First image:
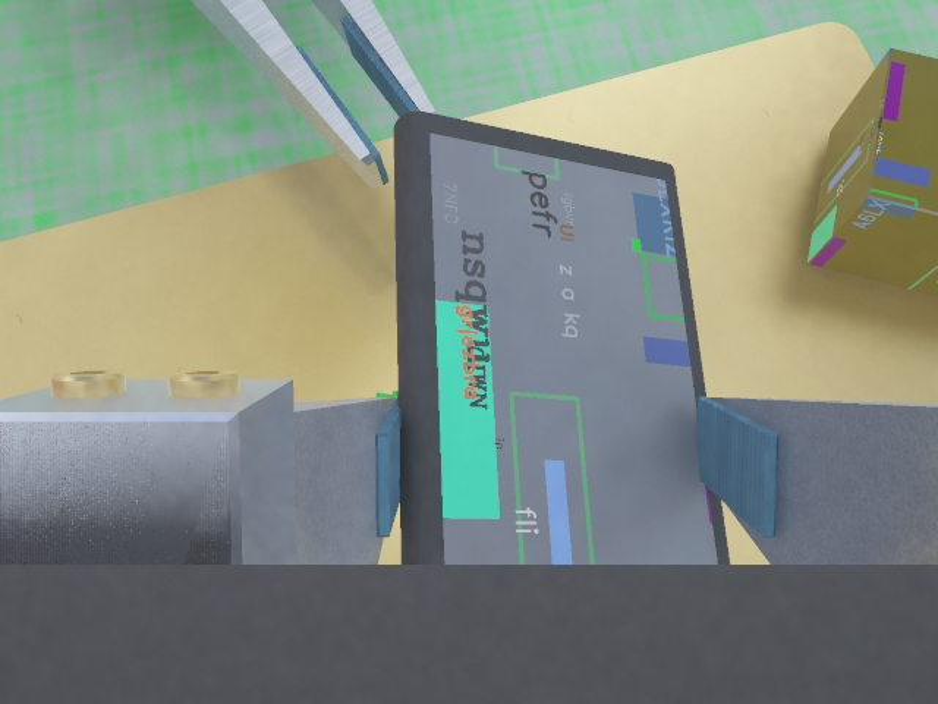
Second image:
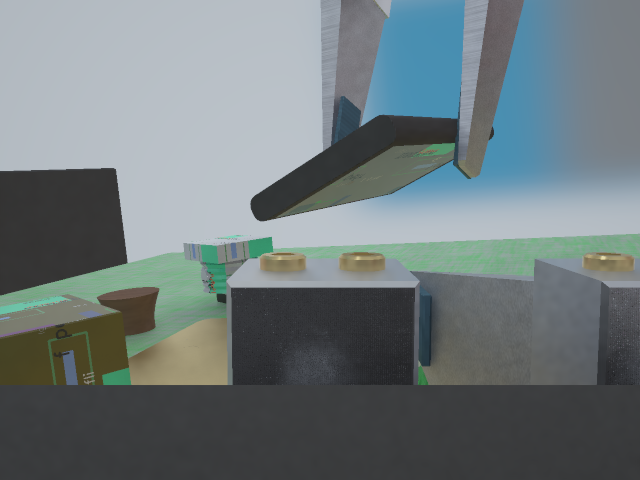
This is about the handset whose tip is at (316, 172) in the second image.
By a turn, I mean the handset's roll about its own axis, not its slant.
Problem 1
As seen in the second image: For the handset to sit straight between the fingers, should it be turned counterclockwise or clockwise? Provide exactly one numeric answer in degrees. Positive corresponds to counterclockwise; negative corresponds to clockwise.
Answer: -23.0
